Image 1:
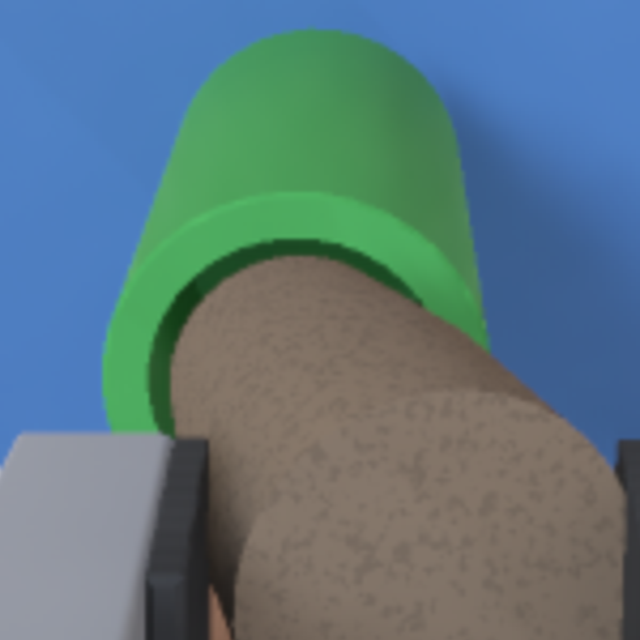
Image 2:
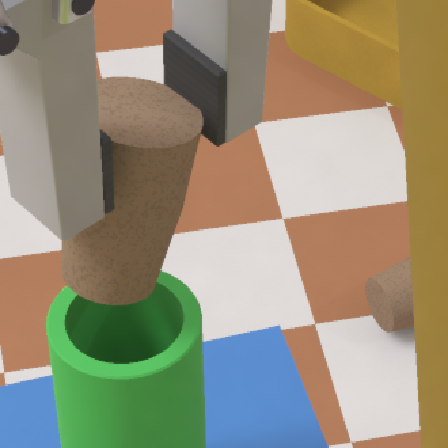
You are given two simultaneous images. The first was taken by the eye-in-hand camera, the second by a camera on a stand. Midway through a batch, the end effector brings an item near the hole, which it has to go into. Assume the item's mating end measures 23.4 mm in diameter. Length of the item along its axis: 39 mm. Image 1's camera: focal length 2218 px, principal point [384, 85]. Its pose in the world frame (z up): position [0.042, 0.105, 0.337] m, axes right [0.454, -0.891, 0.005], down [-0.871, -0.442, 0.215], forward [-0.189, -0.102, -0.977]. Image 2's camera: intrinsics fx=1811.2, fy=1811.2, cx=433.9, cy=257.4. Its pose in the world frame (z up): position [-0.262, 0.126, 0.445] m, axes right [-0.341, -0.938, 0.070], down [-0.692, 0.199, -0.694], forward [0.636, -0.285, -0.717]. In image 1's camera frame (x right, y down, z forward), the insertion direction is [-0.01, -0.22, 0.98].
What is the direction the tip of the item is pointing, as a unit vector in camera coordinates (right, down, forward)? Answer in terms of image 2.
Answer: [-0.24, 0.80, 0.55]
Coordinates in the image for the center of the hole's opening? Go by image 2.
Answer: [124, 319]
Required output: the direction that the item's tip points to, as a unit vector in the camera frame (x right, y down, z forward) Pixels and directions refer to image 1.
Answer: [-0.26, -0.20, 0.94]
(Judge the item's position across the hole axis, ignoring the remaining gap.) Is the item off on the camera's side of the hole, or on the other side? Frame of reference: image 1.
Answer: the camera's side
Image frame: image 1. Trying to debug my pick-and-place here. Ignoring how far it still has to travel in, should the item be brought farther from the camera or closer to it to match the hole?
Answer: Farther
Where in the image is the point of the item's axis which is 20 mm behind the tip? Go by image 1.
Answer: [359, 472]
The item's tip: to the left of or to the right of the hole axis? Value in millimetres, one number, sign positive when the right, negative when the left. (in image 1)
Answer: -0.4
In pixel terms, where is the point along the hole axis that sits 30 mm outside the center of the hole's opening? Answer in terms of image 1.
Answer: [282, 537]
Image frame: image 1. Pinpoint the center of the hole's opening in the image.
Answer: [297, 381]
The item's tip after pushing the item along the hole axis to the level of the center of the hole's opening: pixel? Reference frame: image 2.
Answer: [111, 308]
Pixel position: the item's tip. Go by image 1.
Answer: [292, 375]
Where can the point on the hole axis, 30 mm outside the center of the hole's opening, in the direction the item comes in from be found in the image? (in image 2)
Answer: [116, 213]
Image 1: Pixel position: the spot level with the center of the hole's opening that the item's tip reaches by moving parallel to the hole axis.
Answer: [296, 334]
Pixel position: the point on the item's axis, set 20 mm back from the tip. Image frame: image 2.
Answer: [123, 194]
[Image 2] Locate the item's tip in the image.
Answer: [109, 276]
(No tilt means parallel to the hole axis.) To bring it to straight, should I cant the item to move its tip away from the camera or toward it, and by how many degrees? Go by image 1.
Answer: Tip toward the camera, 2°
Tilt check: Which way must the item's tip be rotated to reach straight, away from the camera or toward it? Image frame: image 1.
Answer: The tip must be rotated 2° toward the camera.
